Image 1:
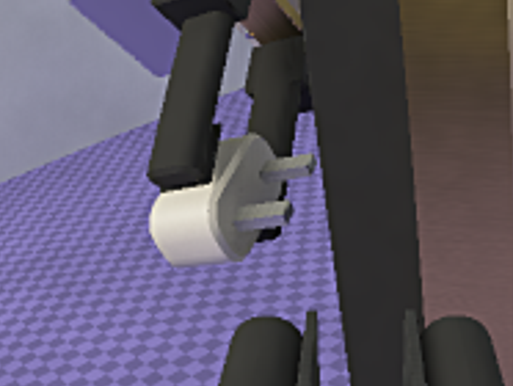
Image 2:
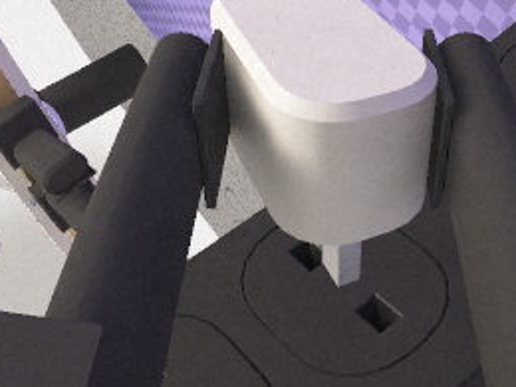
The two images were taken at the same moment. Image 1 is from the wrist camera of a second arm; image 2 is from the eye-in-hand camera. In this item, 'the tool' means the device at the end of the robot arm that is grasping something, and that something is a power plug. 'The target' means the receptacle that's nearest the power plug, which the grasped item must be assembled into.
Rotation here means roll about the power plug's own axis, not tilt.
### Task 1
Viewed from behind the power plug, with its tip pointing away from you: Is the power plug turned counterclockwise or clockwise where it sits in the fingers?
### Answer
Counterclockwise
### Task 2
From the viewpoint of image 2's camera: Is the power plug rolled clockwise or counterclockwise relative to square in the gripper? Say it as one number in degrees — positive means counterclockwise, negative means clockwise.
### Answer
24
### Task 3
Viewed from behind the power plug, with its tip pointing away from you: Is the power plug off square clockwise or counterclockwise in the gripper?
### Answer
Counterclockwise
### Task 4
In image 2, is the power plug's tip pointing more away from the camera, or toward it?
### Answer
Away
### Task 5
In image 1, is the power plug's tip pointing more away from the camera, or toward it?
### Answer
Toward
